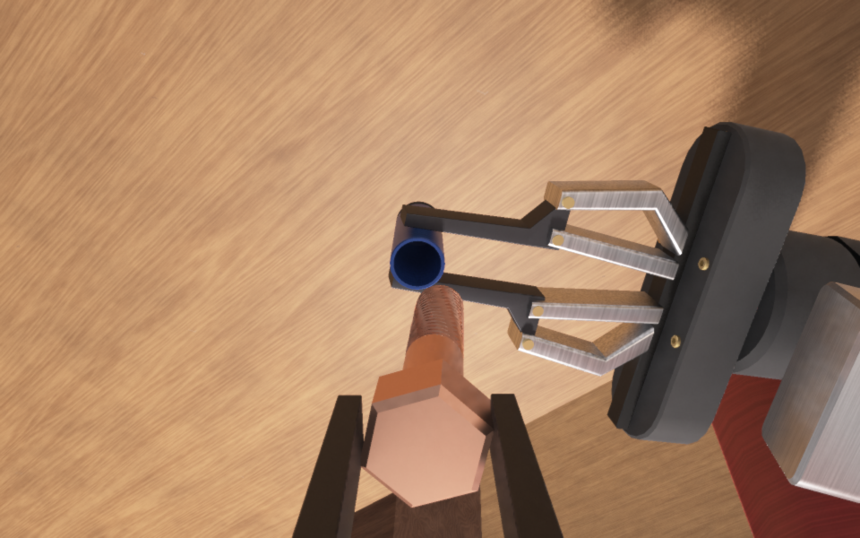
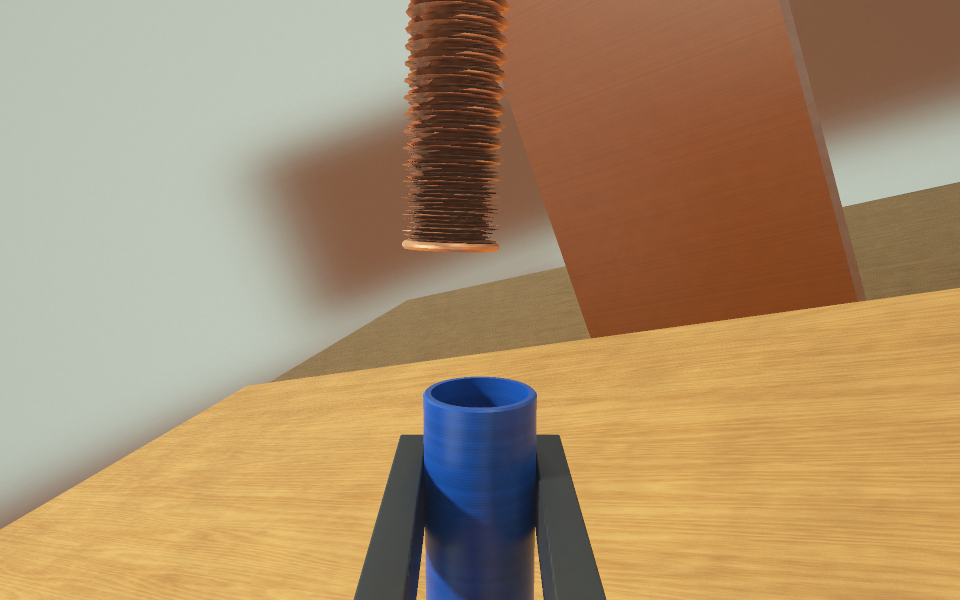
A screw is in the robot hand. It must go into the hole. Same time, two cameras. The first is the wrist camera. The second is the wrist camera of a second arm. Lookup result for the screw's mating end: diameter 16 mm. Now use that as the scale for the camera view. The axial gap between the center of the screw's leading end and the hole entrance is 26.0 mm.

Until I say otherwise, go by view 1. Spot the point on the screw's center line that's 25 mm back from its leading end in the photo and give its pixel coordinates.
(436, 335)
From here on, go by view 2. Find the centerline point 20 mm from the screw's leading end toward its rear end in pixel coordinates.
(454, 120)
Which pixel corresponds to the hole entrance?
(479, 391)
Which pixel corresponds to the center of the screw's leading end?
(450, 249)
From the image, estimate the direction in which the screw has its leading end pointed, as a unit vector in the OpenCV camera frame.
[-0.03, 0.99, 0.12]
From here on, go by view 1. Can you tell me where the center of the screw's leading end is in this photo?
(439, 307)
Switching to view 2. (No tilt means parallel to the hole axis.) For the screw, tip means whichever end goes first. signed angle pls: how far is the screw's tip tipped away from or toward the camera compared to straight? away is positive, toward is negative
-3.7°
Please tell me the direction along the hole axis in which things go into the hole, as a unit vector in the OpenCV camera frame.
[0.00, 0.98, 0.18]
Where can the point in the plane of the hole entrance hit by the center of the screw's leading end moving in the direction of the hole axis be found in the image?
(451, 407)
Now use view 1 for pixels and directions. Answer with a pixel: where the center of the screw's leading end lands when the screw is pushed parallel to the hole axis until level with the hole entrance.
(437, 280)
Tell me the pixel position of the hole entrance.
(417, 263)
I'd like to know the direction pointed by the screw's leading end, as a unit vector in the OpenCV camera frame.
[0.05, -0.27, 0.96]
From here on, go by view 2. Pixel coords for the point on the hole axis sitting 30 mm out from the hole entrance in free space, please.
(479, 220)
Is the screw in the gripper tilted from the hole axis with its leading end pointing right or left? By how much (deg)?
2.1° left
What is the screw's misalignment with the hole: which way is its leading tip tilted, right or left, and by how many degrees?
Left, 2.1 degrees
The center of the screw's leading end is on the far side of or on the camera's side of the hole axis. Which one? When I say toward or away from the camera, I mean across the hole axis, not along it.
camera's side
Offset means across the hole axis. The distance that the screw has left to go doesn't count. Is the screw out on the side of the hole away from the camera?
No
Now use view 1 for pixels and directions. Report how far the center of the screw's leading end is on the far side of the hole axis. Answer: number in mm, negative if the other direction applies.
6.4
